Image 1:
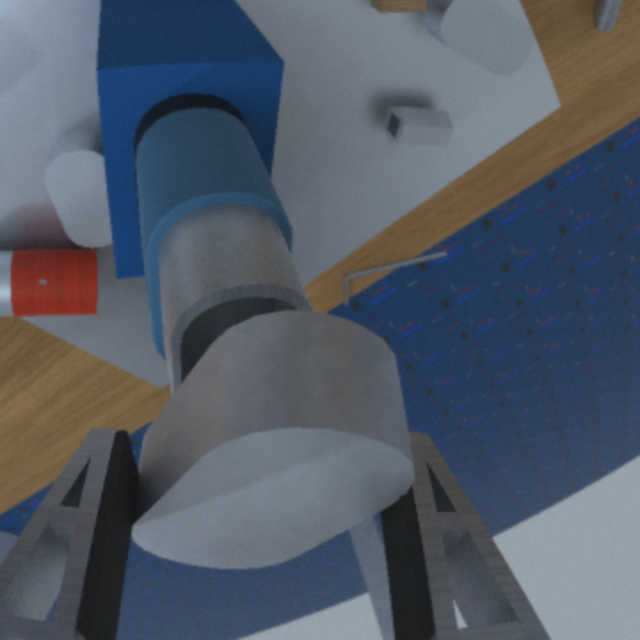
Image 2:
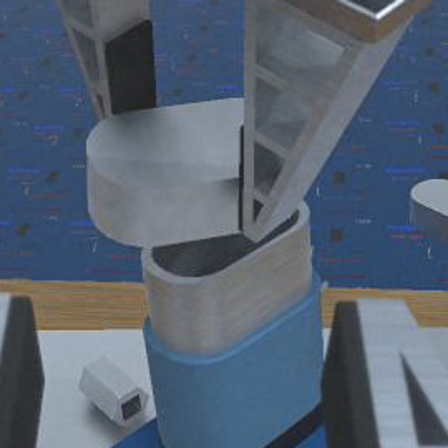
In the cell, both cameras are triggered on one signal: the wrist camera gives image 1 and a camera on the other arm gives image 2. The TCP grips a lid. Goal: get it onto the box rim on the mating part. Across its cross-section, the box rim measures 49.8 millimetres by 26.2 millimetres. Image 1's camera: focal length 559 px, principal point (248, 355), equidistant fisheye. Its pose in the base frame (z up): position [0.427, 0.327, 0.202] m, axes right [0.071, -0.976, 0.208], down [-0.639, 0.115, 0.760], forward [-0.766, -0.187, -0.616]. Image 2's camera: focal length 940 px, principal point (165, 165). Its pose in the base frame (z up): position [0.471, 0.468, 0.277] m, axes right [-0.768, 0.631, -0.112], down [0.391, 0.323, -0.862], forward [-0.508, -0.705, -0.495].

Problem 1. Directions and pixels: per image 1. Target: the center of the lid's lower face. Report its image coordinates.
(258, 416)
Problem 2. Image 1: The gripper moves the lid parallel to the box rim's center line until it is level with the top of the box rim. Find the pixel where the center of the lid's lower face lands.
(239, 344)
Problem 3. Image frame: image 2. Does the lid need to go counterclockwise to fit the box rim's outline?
Yes
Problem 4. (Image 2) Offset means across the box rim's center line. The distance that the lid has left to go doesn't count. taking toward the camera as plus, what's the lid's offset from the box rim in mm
+6.8 mm
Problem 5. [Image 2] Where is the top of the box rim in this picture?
(226, 232)
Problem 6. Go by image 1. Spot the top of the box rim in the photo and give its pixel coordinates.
(239, 377)
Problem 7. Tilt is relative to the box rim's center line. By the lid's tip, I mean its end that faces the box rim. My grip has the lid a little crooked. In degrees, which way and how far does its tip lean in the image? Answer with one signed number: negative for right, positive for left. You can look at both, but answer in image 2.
9°
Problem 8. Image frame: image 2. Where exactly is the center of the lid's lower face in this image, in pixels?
(193, 197)
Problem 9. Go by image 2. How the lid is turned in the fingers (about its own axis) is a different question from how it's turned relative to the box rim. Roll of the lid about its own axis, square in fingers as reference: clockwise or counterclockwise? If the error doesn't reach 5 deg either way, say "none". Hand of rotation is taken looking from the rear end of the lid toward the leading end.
Clockwise
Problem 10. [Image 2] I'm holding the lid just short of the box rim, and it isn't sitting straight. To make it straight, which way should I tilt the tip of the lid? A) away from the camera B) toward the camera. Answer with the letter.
B
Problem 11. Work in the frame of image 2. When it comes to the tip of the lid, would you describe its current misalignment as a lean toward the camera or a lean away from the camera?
Away
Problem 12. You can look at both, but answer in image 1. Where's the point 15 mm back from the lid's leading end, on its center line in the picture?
(256, 498)
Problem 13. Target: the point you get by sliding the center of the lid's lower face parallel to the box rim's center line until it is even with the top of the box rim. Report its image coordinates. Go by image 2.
(199, 249)
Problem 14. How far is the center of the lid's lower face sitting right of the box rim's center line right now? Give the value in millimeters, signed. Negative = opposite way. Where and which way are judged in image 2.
-7.4
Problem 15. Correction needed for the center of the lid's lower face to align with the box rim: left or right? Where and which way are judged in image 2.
Right
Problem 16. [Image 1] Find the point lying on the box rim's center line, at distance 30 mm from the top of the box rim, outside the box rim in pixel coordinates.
(275, 516)
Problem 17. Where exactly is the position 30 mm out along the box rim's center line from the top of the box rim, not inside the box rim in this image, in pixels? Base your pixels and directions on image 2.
(217, 132)
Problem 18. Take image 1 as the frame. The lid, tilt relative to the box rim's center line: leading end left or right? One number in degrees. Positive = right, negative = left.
13
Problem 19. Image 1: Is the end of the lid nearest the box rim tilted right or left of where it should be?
right
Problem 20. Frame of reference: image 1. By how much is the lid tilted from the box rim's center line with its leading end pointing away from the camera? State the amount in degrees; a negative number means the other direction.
3
